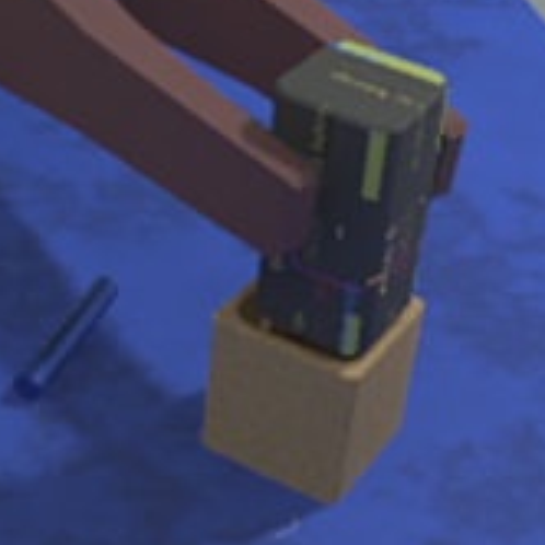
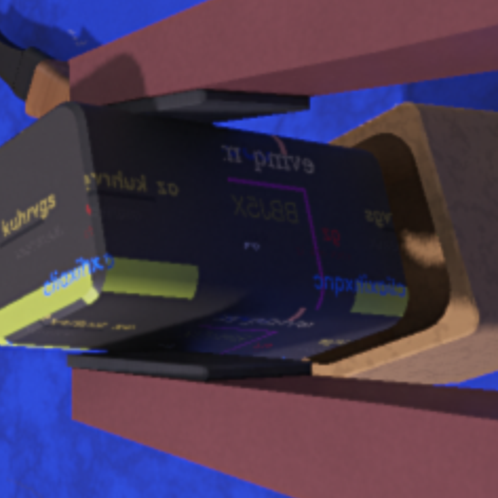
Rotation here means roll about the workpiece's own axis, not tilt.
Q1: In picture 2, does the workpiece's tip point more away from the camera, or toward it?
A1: away

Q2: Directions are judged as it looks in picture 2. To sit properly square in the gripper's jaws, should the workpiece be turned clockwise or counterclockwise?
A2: clockwise

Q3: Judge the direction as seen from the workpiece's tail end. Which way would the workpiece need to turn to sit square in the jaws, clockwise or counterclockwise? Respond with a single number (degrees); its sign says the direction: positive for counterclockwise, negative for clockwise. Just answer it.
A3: -18

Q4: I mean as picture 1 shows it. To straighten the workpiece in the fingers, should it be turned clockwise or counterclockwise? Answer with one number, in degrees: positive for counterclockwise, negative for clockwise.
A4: -18
